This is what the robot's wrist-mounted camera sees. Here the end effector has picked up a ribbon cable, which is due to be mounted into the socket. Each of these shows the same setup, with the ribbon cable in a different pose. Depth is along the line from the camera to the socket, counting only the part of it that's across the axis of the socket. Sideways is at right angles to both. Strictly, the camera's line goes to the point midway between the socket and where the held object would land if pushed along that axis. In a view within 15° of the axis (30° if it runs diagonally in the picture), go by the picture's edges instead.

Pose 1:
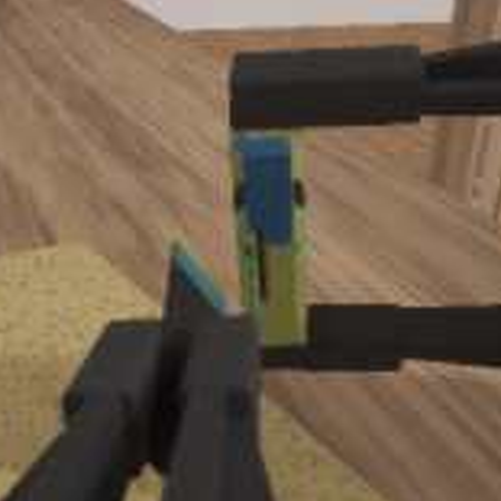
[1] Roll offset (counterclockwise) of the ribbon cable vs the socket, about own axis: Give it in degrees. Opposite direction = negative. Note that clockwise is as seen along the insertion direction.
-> 30

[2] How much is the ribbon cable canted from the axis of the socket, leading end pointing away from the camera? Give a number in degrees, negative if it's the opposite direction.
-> 1

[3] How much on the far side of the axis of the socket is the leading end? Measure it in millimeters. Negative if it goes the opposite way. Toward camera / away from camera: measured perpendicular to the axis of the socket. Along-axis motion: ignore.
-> -2

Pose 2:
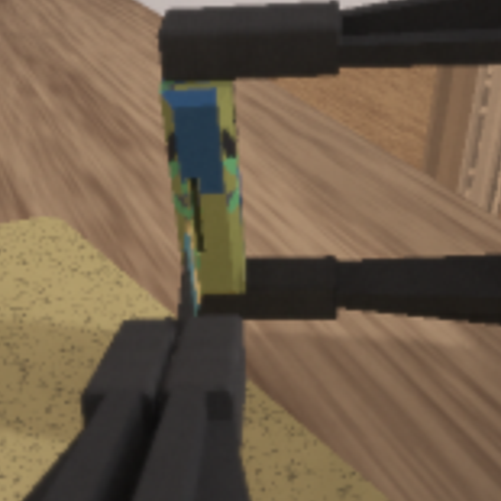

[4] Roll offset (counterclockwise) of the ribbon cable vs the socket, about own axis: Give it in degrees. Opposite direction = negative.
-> 0

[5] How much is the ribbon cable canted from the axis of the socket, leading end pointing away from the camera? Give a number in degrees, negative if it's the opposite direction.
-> 0

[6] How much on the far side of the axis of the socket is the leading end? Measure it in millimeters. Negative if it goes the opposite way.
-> 0

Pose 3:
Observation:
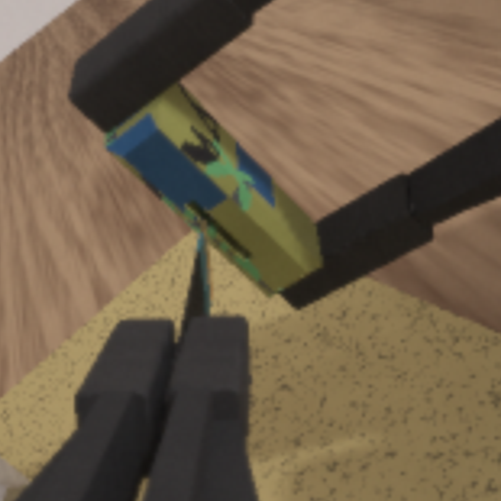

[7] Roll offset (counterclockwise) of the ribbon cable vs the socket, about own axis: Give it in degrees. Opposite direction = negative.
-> -35

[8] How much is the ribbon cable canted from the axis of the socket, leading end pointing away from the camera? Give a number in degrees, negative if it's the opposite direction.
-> 6

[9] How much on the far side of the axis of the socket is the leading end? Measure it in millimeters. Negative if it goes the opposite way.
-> 5

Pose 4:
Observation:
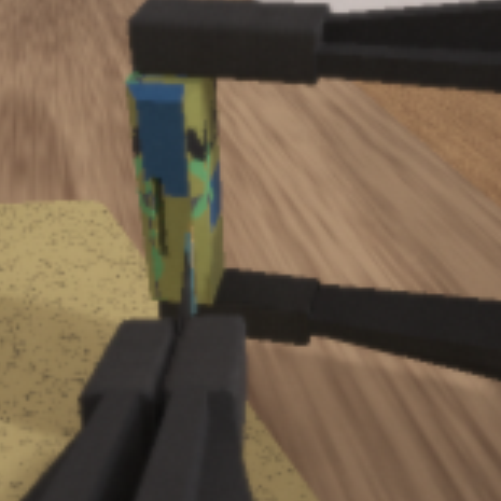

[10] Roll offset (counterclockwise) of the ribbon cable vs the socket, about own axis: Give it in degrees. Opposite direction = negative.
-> -1

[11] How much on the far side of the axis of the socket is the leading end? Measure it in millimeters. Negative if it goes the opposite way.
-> 2
